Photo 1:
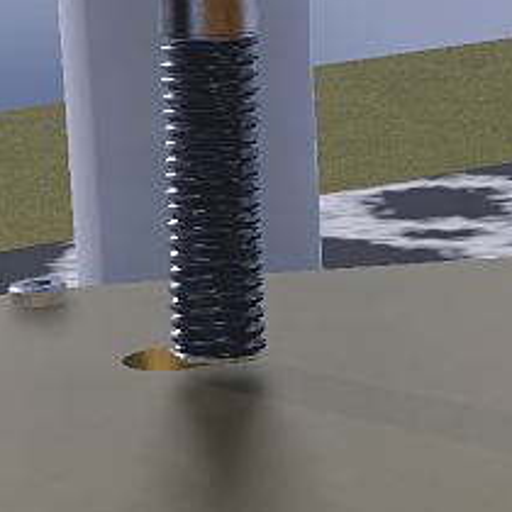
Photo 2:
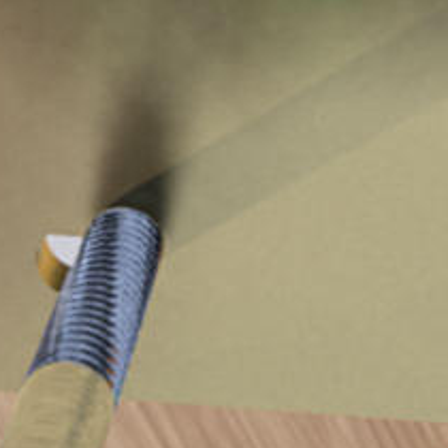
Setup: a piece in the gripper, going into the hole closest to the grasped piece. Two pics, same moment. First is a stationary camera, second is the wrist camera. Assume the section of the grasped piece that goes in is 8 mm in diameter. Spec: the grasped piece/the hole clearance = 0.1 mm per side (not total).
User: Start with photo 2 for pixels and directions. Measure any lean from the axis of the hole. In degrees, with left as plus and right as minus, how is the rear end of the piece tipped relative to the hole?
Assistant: +2°
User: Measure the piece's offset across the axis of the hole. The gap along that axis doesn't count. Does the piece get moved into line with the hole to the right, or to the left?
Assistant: left
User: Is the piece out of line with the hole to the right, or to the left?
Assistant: right
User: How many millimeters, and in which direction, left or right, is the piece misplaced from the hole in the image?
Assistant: 3.8 mm, right
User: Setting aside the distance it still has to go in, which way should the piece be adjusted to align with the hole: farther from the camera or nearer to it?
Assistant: Farther
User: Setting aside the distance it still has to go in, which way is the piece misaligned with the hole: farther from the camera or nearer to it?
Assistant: Nearer
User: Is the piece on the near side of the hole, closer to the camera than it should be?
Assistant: Yes
